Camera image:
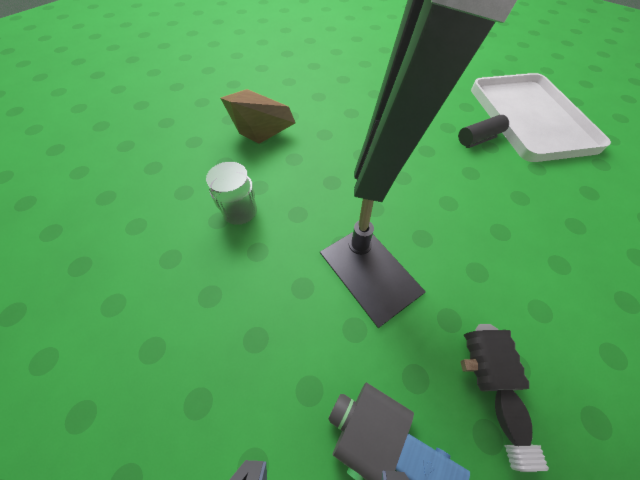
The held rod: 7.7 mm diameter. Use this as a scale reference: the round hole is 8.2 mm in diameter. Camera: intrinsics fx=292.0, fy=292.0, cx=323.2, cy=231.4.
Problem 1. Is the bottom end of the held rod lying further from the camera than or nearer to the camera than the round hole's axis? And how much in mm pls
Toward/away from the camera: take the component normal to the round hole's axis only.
3.8 mm nearer

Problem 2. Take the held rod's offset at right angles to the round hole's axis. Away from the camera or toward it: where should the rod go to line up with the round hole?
Away from it

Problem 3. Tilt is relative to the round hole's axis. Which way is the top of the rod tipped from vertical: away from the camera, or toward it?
away

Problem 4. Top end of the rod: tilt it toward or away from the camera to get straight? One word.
toward

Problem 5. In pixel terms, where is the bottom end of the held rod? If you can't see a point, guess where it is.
(362, 228)

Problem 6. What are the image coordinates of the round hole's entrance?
(364, 227)

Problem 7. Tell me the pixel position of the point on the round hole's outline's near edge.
(363, 232)

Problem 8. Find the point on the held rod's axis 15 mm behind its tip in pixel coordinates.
(365, 214)

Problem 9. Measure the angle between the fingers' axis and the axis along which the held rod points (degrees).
11

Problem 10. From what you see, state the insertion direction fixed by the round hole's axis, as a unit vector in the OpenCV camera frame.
[-0.01, 0.54, 0.84]

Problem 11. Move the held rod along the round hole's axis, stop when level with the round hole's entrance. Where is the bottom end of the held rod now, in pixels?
(362, 231)
